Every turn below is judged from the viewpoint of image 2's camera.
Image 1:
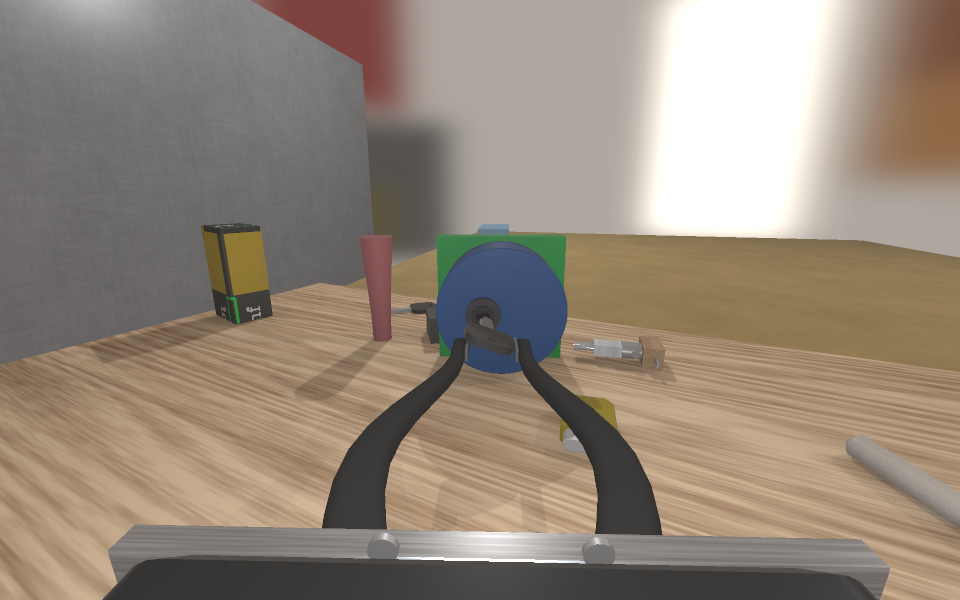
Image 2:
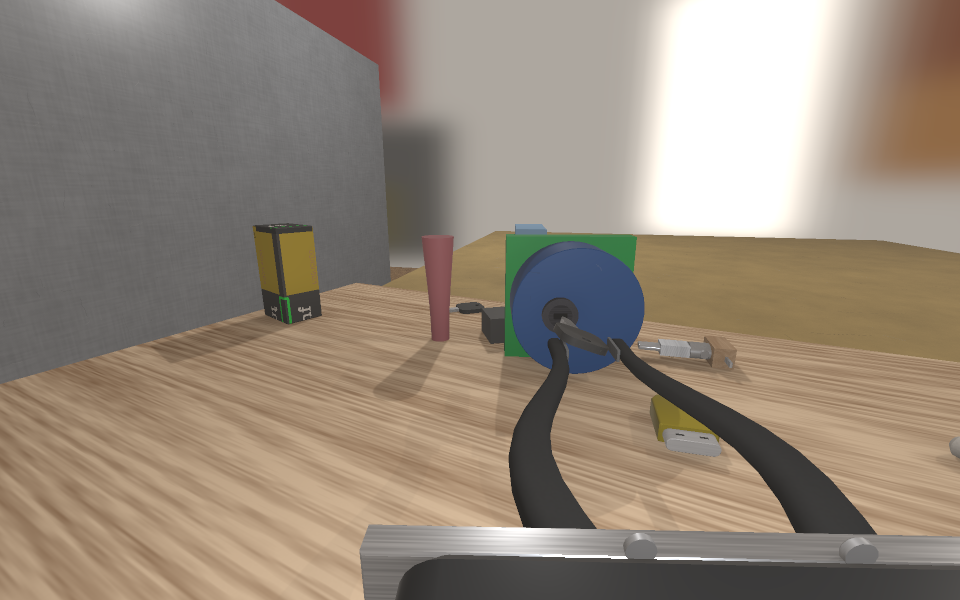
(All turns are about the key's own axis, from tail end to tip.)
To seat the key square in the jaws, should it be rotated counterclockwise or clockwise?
counterclockwise
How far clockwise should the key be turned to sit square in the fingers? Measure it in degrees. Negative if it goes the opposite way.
-20
